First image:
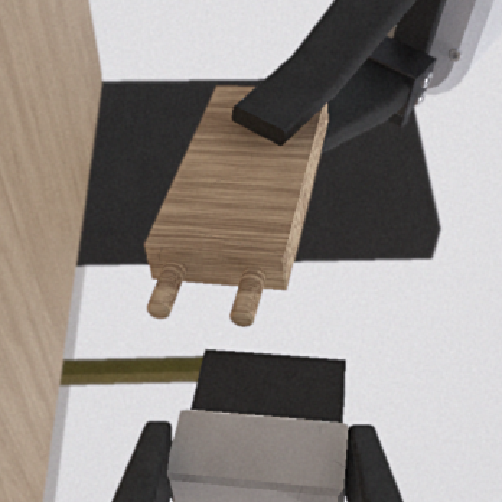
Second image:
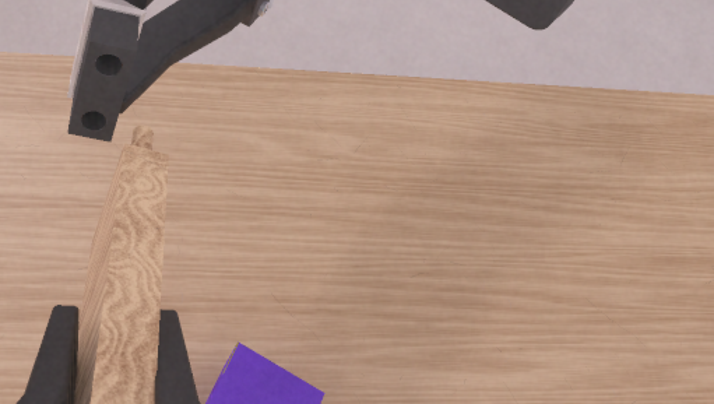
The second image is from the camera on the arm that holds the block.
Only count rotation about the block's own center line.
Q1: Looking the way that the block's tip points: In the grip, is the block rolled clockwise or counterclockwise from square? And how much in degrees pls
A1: 13 degrees clockwise
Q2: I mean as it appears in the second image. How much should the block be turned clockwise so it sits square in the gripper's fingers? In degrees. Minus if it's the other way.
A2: -13
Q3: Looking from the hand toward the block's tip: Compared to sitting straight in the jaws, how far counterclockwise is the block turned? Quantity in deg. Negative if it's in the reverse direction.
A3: -13
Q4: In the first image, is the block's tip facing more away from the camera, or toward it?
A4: toward
